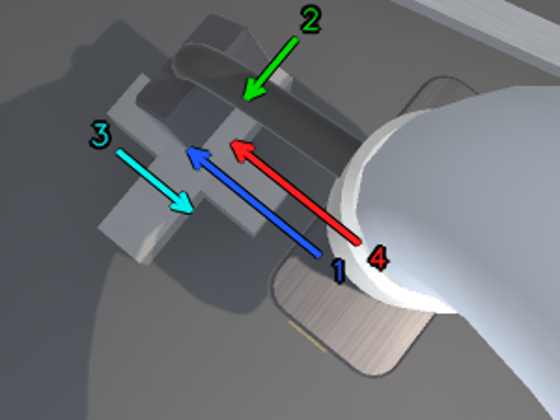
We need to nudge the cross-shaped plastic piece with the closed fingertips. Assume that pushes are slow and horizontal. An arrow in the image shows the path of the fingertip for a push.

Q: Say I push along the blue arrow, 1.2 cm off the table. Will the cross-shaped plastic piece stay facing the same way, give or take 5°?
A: Yes
